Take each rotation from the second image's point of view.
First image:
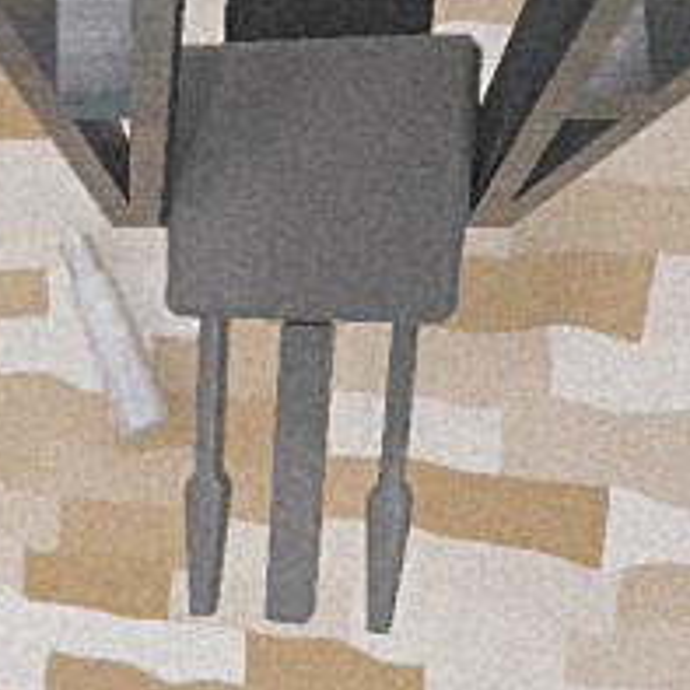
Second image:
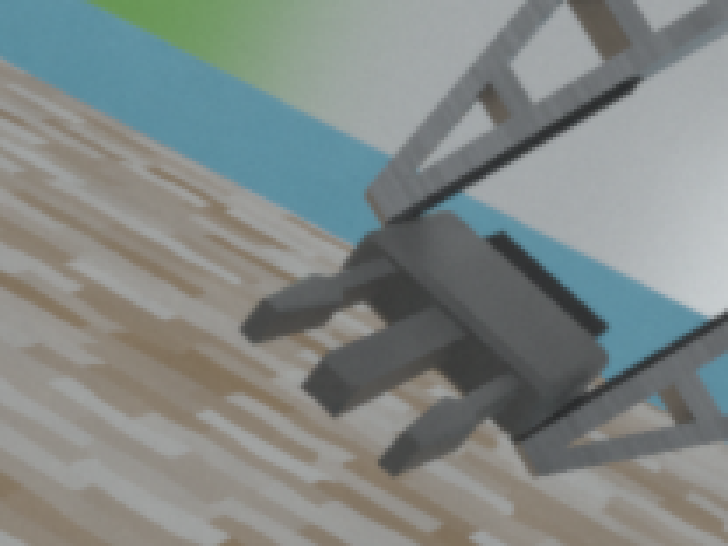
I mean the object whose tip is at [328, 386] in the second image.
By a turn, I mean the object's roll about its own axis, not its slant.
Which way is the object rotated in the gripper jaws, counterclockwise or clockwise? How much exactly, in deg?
Counterclockwise, 18.0°
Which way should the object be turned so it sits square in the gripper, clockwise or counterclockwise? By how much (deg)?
Clockwise, 18.0°
